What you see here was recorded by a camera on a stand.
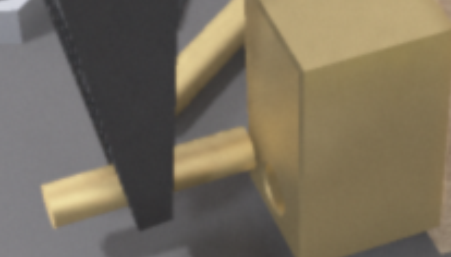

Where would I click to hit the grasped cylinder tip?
[248, 147]
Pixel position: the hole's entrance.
[273, 188]
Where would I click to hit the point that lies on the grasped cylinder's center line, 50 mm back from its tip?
[69, 200]
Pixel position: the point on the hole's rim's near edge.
[279, 186]
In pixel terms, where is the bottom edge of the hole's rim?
[280, 213]
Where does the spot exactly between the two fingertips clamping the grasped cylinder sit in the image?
[140, 193]
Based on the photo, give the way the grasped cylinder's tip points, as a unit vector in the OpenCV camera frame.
[0.94, -0.28, 0.20]
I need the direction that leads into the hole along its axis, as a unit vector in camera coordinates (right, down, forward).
[0.93, -0.27, 0.24]
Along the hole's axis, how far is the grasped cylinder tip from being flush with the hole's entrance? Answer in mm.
1 mm
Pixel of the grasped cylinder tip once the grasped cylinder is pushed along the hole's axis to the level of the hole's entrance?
[252, 145]
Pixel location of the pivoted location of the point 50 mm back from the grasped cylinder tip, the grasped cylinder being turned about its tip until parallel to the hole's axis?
[69, 199]
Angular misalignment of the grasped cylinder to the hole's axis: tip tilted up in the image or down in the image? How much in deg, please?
0°
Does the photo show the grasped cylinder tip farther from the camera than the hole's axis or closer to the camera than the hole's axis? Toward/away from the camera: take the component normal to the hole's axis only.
Farther
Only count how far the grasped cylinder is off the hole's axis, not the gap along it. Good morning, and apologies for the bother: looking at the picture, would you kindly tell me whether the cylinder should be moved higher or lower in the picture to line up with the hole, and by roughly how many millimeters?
Lower, by 12 mm
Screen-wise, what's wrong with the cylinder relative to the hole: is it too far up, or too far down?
It's too far up on the screen.
